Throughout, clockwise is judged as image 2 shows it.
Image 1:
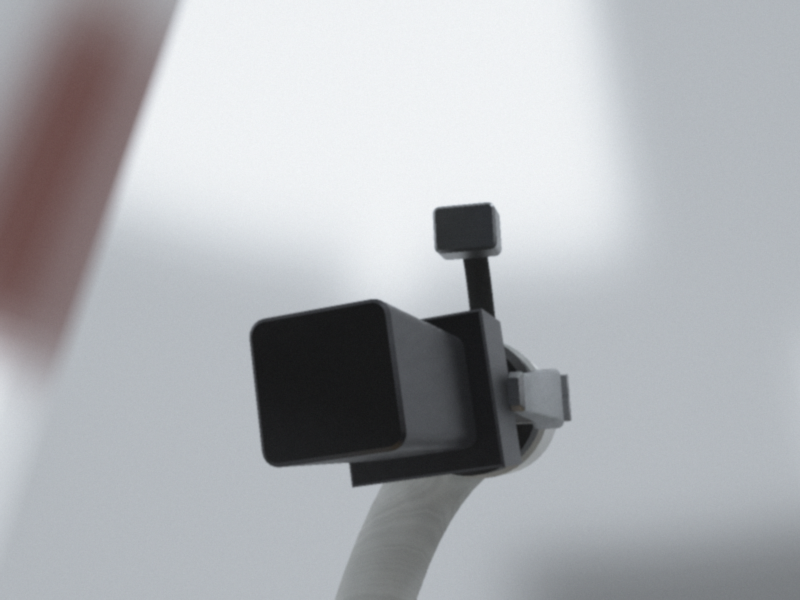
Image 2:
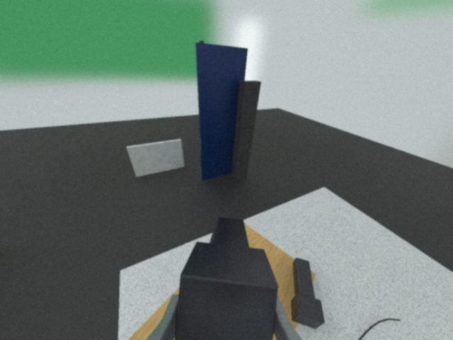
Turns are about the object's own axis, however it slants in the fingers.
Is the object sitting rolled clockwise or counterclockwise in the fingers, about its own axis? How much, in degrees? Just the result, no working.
clockwise, 5°

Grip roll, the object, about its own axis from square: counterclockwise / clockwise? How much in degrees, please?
clockwise, 5°

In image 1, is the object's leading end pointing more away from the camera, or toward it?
toward
